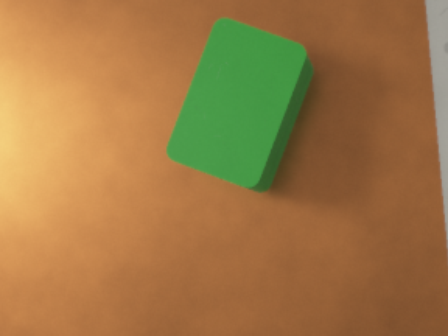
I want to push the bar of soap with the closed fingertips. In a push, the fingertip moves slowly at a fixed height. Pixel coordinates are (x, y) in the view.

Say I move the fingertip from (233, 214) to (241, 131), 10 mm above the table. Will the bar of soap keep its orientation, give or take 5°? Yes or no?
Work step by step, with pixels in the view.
In the view, it goes mostly up.
The center of mass is at (243, 108).
The push's line passes through the center of mass.
Pushing up, through the center of mass, slides it with almost no turn.
Answer: Yes
